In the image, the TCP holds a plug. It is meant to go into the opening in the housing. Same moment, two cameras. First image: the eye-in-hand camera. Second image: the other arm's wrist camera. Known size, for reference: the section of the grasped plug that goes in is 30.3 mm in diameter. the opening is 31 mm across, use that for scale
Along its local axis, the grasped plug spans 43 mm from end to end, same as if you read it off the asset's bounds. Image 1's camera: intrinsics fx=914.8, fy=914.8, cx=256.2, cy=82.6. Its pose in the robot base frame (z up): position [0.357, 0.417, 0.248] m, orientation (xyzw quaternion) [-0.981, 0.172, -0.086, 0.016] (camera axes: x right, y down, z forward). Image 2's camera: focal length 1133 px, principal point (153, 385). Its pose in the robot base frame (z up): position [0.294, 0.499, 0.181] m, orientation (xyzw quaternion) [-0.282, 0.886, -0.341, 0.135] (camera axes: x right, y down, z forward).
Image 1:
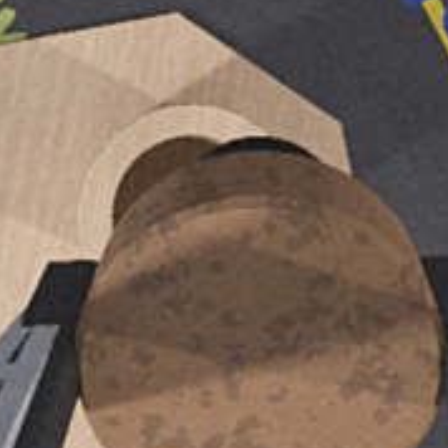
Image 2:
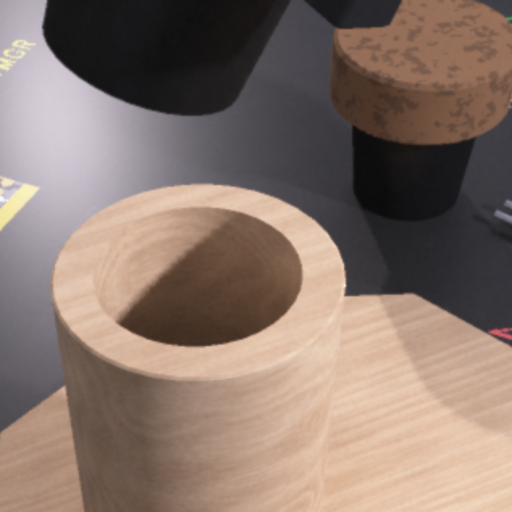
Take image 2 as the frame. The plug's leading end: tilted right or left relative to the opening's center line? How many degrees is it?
21° left

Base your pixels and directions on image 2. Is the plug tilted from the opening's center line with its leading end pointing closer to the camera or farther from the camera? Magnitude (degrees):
3° closer

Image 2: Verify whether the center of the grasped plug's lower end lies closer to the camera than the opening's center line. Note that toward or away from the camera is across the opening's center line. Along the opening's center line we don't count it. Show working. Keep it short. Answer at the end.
Leading end at (143, 55), opening at (196, 272)
Gap along the axis ≈ 33.2 mm
Pushed straight in, it lands at (154, 252)
Its miss has a component of 21.3 px farther from the camera
Scale that way ≈ 4.42 px/mm
Offset = 21.3 / 4.42 = 4.8 mm
Answer: no
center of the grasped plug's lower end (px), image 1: (258, 215)
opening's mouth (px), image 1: (192, 214)
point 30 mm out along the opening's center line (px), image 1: (210, 229)
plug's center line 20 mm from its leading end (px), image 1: (259, 275)
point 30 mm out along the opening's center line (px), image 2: (192, 95)
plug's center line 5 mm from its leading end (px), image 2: (155, 20)
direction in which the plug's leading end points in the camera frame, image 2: [-0.32, 0.69, 0.65]
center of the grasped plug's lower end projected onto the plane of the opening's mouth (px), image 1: (230, 201)
